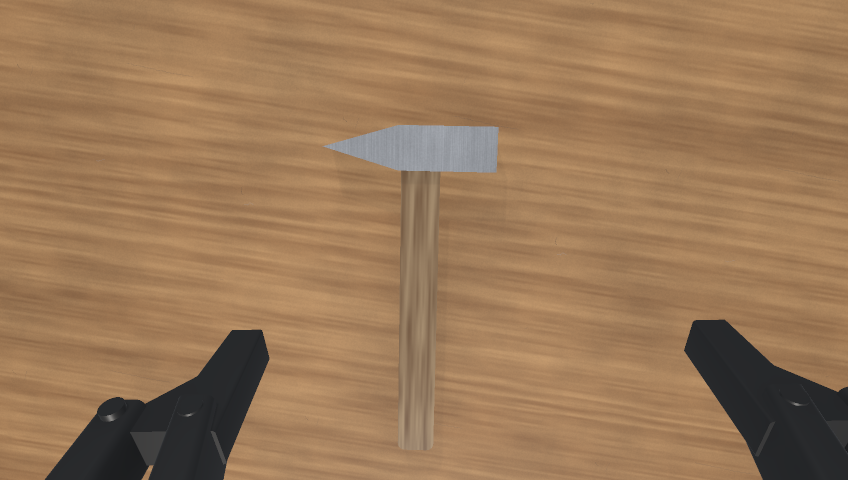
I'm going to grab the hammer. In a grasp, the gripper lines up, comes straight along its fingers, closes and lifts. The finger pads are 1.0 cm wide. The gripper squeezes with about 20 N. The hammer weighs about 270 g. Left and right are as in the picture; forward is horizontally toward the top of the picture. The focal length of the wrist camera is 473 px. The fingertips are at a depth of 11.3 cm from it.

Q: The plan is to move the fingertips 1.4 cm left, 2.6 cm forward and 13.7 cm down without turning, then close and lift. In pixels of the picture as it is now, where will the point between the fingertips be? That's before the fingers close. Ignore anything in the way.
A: (425, 193)

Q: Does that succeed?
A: Yes.

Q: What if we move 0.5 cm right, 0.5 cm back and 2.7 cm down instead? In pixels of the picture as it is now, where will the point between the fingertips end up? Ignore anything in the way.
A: (483, 323)

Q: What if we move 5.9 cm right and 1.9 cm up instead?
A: (780, 378)

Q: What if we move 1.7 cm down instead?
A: (469, 318)

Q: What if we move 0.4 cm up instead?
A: (476, 347)

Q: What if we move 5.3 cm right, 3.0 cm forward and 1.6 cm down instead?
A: (674, 210)

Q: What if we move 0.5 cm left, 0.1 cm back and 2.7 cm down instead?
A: (450, 310)

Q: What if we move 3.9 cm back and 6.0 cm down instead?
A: (460, 378)

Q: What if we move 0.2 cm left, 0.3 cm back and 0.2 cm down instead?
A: (467, 347)
